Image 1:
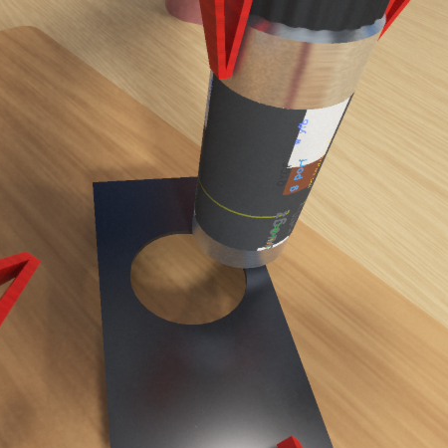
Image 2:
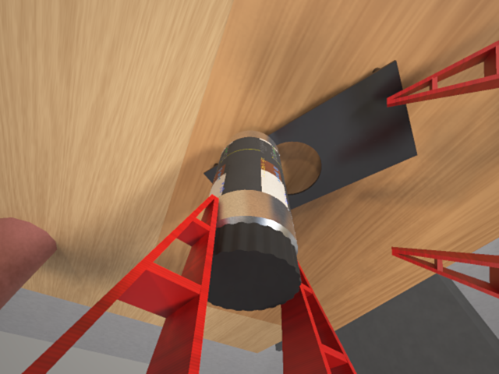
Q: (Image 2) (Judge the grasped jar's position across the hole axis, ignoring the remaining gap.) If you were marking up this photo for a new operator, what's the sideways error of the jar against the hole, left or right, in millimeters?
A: Left, 29.1 mm
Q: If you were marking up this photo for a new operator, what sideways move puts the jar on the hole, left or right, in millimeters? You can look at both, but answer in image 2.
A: Right, 29.1 mm
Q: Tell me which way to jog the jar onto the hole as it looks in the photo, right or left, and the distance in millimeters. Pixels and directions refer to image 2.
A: Right, 29.1 millimeters
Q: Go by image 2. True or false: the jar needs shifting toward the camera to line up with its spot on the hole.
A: False
